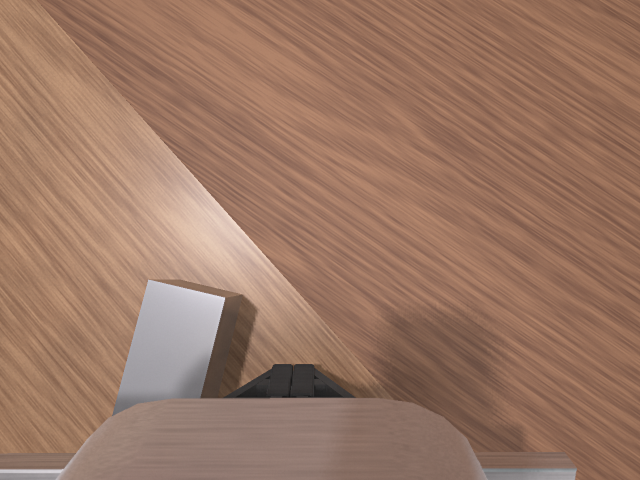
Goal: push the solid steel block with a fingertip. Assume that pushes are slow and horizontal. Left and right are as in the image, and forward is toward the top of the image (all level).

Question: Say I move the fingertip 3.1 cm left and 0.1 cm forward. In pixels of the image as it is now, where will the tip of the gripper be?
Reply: (198, 369)

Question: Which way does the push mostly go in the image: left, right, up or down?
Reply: left

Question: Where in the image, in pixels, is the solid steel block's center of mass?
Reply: (183, 354)

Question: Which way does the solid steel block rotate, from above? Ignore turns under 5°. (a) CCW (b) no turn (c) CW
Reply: c

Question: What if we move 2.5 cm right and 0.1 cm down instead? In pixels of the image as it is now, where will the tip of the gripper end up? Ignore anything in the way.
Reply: (369, 373)
